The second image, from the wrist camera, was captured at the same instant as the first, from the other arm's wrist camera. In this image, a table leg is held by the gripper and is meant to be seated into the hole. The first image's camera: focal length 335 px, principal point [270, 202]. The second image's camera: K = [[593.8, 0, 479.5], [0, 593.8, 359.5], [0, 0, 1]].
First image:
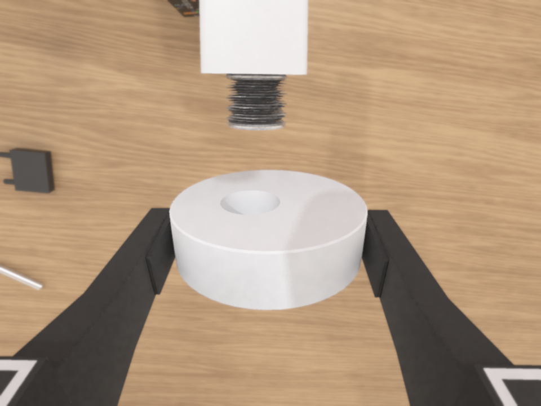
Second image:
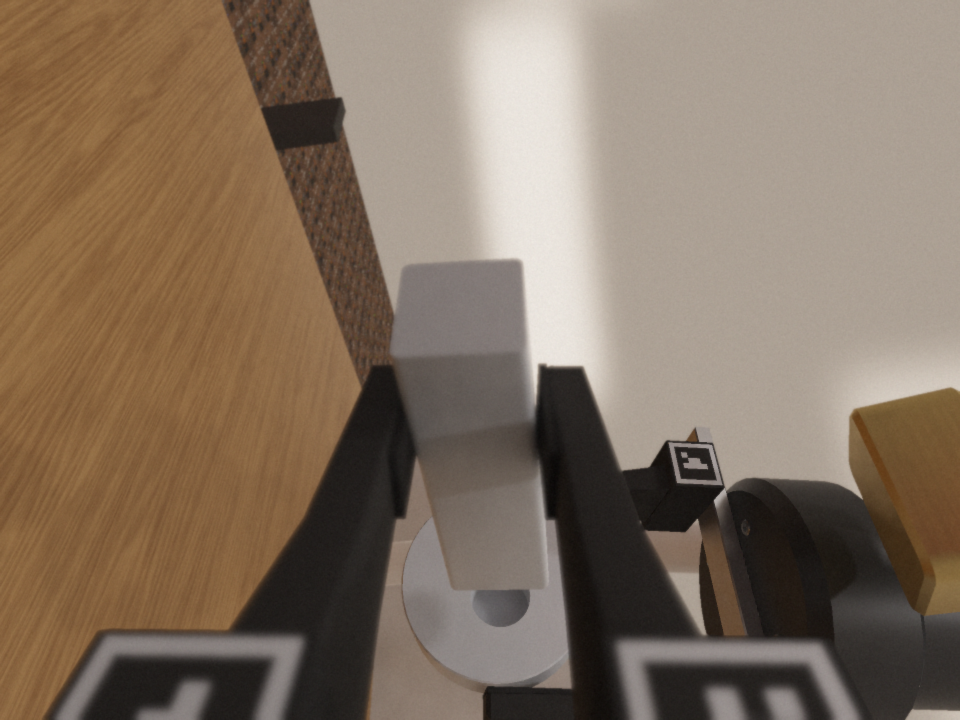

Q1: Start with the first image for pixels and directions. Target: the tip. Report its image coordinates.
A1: [256, 126]
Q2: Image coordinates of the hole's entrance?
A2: [250, 201]
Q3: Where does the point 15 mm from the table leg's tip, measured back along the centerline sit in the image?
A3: [256, 64]
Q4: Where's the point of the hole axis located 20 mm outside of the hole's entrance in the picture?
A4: [248, 133]
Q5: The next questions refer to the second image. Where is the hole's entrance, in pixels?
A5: [500, 595]
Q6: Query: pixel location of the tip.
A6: [502, 560]
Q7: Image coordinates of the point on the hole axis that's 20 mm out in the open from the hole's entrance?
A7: [500, 571]
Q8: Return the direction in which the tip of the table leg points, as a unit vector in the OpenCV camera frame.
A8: [0.09, 0.63, 0.77]
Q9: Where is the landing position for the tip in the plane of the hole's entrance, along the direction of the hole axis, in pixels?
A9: [501, 587]
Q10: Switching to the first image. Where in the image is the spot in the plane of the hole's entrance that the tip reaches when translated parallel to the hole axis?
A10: [257, 202]
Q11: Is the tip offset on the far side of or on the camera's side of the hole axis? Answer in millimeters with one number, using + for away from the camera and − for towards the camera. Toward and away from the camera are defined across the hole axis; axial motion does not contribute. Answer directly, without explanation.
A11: -1
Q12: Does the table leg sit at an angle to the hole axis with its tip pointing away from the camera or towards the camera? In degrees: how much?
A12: 3 degrees towards
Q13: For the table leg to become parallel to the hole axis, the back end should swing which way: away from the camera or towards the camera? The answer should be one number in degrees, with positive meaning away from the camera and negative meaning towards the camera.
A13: -3
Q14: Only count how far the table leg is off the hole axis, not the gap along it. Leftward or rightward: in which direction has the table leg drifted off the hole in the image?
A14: Rightward
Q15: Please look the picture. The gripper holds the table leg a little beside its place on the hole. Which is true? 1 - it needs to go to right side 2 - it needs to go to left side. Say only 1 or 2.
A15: 2
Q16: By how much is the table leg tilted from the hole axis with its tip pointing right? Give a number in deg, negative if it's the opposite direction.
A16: -1
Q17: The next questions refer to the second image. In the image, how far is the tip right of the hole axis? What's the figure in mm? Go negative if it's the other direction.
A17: 0
